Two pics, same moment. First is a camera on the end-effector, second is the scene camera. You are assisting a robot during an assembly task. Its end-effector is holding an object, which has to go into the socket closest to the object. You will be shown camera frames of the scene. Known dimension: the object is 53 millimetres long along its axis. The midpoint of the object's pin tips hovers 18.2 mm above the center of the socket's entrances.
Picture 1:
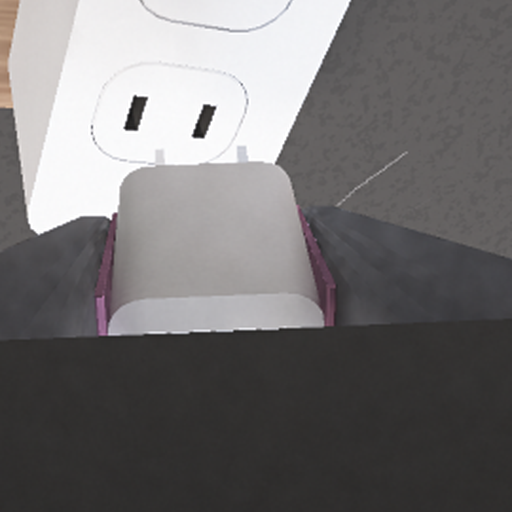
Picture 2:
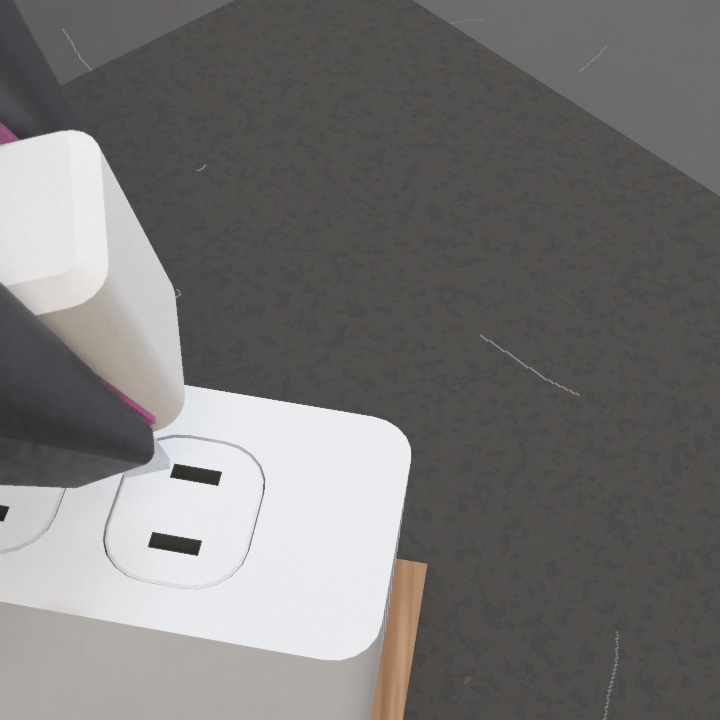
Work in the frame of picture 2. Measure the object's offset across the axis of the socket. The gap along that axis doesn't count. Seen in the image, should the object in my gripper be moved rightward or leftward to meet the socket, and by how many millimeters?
Rightward, 4.8 mm

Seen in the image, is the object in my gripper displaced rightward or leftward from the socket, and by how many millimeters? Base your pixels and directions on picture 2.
Leftward, 4.8 mm

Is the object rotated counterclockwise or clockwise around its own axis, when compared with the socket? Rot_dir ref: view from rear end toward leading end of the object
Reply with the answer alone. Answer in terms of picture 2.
counterclockwise

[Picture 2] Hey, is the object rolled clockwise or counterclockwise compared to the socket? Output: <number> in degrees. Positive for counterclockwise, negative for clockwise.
18

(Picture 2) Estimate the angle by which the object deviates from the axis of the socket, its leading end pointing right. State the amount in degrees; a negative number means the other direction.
14

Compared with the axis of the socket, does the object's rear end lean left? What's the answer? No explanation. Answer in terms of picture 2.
yes

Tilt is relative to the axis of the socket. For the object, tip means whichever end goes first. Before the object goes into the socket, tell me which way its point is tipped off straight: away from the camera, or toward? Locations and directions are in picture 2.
Away

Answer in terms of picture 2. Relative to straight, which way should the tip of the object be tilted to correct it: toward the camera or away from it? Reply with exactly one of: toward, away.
toward

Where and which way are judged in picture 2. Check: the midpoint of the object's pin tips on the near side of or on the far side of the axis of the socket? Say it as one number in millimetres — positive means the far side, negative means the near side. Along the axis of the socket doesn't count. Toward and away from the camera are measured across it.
1.5

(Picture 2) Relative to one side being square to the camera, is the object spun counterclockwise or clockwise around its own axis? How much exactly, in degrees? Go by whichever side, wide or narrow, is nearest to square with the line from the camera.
clockwise, 25 degrees
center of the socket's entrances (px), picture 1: (170, 117)
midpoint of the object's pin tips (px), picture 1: (200, 163)
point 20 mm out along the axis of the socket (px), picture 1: (194, 194)
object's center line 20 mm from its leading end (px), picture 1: (206, 230)
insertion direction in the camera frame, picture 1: [-0.21, -0.73, 0.66]
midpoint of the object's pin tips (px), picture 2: (145, 428)
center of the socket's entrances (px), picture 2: (185, 508)
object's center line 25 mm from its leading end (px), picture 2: (86, 341)
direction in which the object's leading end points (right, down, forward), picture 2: [0.15, 0.47, 0.87]
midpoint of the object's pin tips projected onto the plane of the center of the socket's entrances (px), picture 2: (152, 503)
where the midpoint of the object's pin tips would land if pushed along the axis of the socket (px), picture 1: (177, 94)

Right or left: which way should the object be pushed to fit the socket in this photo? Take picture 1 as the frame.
It should be pushed to the left.

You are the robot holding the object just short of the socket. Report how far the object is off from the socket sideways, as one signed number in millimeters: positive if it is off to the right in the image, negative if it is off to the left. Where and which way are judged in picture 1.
+2.5 mm

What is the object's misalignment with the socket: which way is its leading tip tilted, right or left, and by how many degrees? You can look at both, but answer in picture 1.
Right, 7 degrees

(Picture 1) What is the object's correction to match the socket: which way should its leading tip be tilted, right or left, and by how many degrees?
Left, 7 degrees
